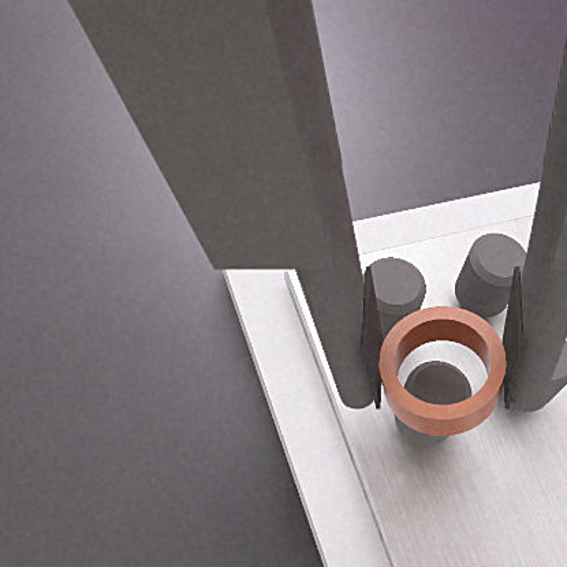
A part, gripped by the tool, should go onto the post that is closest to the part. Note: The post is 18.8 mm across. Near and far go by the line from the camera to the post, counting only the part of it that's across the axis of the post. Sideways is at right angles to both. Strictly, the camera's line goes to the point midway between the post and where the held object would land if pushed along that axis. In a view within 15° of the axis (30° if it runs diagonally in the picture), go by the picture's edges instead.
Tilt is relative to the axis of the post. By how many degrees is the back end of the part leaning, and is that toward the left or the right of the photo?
12°, toward the left.
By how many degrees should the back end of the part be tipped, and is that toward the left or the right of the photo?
12°, toward the right.
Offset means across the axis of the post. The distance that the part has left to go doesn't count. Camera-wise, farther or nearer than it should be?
Nearer
